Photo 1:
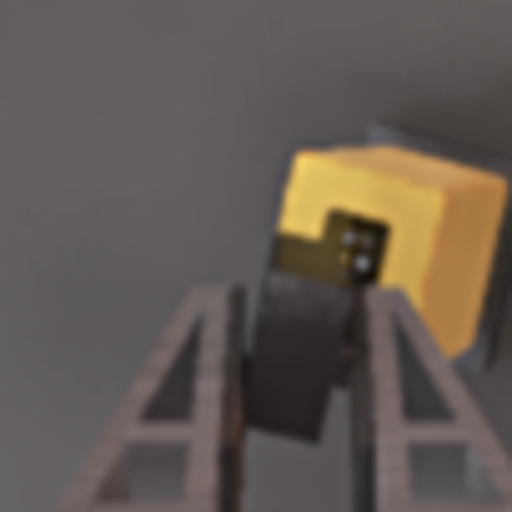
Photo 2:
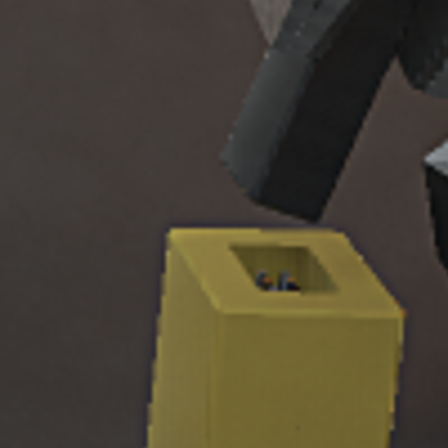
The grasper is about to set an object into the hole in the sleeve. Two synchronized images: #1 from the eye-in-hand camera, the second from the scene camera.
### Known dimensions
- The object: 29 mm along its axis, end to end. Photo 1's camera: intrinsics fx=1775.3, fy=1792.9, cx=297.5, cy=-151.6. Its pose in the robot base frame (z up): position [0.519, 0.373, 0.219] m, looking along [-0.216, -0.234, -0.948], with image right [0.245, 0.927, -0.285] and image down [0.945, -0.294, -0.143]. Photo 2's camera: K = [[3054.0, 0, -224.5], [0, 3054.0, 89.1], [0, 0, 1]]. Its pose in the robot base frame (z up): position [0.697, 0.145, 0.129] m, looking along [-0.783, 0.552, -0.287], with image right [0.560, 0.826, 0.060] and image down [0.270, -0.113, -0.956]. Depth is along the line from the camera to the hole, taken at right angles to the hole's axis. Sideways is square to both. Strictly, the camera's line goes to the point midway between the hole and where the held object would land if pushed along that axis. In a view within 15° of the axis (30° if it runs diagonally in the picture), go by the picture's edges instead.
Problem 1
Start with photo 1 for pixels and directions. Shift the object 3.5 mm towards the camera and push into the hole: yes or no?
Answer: No. Swing the object's back end 10° up in the image and 14° away from the camera, pivoting on its tip. Then make that move, and guide it straight in.
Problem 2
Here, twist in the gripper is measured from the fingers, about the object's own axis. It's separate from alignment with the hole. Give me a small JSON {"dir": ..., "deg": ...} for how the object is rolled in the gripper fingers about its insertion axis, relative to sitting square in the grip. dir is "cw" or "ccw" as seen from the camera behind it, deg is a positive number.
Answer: {"dir": "cw", "deg": 13}
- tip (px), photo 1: (295,292)
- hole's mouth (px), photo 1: (346,271)
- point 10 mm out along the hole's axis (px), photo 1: (319,280)
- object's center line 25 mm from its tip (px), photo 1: (294,346)
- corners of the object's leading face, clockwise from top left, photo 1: (275,228), (340,243), (315,356), (249,340)
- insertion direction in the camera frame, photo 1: [0.28, 0.14, 0.95]
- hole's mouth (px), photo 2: (283,268)
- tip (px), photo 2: (268,192)
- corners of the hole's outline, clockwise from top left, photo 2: (227,243), (307,246), (343,293), (259,291)
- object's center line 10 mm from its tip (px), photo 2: (315,84)
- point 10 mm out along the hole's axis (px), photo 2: (296,156)
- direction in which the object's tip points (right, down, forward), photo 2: [-0.35, 0.90, 0.25]
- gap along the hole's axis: 7.5 mm
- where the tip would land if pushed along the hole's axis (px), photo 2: (258,276)
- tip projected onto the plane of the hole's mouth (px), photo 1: (316,285)
